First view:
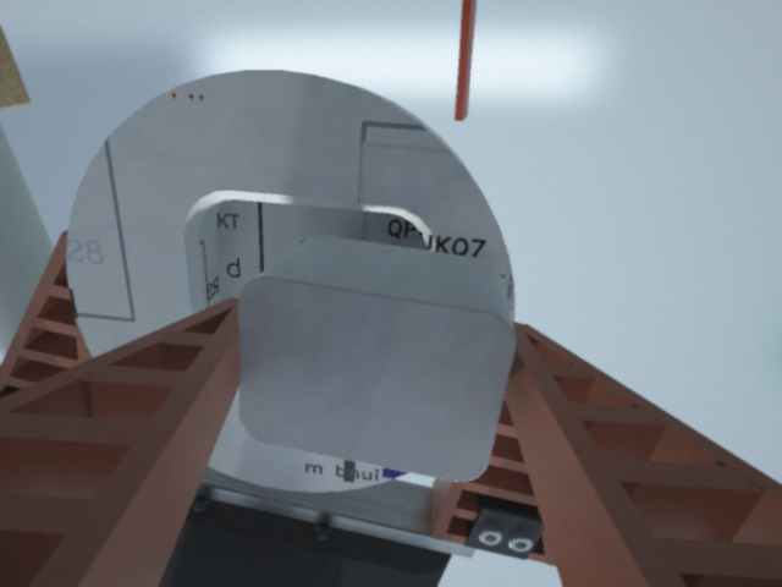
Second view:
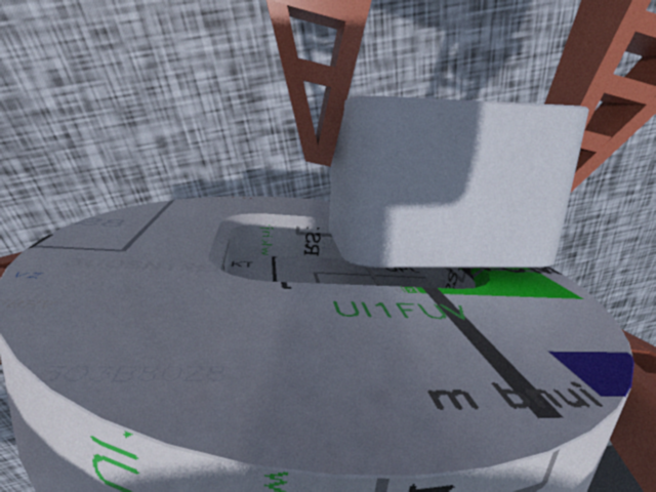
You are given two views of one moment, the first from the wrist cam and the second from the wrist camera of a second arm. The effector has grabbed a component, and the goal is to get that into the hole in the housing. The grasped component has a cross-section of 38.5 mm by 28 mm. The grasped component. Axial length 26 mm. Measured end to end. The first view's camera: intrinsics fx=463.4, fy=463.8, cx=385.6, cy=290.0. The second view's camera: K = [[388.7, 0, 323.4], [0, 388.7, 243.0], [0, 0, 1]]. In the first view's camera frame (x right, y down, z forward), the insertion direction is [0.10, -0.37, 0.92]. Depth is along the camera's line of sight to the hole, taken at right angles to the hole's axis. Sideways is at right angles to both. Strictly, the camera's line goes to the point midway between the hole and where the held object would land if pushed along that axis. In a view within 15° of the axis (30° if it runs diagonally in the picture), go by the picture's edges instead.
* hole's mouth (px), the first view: (308, 295)
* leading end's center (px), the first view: (392, 315)
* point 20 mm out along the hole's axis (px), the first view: (276, 342)
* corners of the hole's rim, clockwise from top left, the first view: (190, 197), (431, 219), (413, 382), (204, 358)
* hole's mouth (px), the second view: (343, 243)
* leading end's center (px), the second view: (429, 243)
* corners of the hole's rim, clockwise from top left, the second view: (232, 213), (418, 226), (496, 285), (215, 273)
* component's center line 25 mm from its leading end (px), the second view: (445, 112)
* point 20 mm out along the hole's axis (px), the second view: (357, 140)
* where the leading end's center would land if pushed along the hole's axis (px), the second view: (427, 251)
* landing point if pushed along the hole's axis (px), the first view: (392, 311)

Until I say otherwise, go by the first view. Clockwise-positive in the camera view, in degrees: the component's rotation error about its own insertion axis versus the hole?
2°

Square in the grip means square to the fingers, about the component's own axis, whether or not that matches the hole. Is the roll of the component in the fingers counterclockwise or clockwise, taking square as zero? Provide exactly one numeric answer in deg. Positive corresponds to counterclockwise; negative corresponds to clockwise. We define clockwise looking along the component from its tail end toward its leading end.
0

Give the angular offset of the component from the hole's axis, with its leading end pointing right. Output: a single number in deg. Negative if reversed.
4

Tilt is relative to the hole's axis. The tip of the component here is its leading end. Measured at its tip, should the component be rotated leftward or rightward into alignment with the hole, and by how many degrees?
Leftward, 4°

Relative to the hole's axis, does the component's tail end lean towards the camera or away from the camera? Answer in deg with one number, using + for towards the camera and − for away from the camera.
1

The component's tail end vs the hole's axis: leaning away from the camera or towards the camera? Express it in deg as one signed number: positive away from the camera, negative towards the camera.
-1

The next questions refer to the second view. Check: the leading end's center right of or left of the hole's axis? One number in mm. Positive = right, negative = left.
16.7

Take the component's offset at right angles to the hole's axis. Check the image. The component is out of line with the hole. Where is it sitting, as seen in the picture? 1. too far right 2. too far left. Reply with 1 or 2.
1
